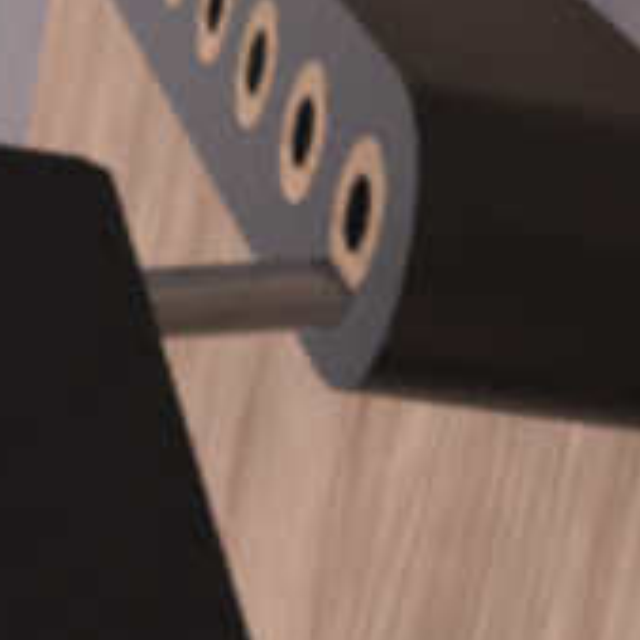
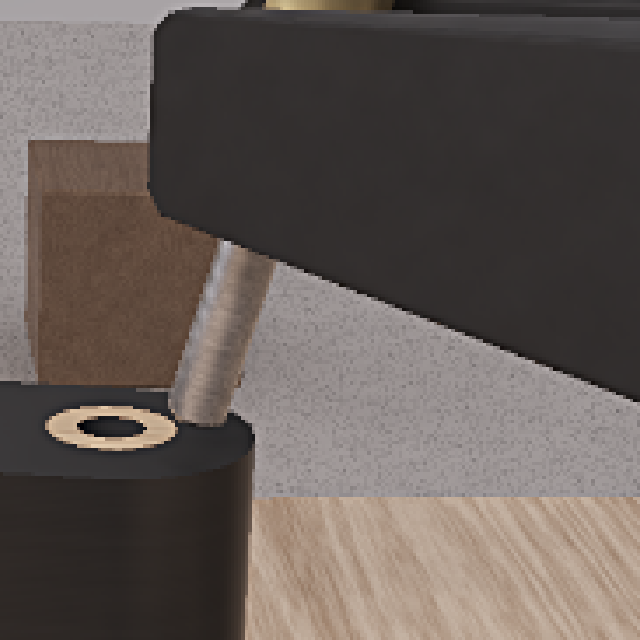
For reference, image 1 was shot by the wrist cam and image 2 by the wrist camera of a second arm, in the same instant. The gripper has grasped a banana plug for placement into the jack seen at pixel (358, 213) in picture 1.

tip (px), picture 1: (337, 292)
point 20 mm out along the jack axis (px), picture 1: (18, 163)
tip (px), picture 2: (194, 418)
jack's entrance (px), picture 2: (111, 427)
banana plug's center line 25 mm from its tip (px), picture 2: (309, 64)
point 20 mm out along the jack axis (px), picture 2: (120, 134)
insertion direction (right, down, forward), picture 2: [-0.05, 0.92, 0.40]
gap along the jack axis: 2 mm
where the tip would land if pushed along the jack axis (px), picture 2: (192, 446)
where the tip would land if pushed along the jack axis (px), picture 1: (370, 297)
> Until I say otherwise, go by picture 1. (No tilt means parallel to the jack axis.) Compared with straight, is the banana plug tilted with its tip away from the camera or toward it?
It's tilted with its tip away from the camera.
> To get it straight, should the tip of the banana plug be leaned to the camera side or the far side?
Lean it 11.8° to the camera side.
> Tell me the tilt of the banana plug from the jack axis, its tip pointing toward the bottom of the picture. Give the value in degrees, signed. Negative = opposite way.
-9.9
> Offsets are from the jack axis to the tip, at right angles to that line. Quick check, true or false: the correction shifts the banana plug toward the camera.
False
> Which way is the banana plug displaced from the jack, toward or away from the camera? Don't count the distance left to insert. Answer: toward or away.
toward
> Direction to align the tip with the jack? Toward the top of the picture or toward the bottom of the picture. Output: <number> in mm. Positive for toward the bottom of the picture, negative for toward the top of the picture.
-5
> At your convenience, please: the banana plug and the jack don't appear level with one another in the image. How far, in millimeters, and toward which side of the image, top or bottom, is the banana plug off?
Toward the bottom, 5 mm
